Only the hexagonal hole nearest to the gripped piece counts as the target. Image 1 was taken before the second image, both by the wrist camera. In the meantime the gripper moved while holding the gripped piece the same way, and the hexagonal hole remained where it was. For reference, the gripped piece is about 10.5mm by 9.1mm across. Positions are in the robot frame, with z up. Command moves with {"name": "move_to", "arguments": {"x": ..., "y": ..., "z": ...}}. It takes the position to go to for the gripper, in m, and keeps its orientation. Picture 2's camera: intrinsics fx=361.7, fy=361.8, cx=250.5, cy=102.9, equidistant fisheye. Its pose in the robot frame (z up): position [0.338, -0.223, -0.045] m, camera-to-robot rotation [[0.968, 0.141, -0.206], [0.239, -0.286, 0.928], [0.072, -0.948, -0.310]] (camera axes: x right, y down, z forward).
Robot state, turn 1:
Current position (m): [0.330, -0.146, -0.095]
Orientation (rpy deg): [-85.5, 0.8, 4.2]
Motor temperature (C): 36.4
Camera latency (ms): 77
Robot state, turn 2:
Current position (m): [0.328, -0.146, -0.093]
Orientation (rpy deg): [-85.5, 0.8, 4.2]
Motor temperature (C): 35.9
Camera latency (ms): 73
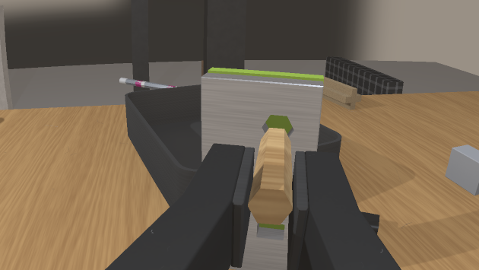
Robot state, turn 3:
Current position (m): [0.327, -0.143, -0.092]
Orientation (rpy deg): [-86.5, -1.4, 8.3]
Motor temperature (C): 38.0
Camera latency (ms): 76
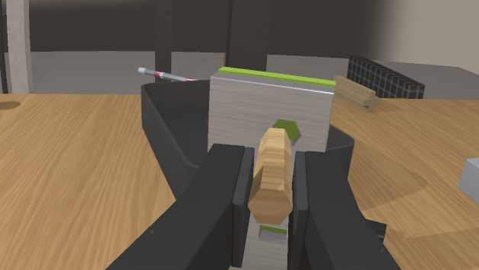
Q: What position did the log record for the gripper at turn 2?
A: [0.328, -0.146, -0.093]

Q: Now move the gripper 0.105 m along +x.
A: {"name": "move_to", "arguments": {"x": 0.432, "y": -0.143, "z": -0.092}}
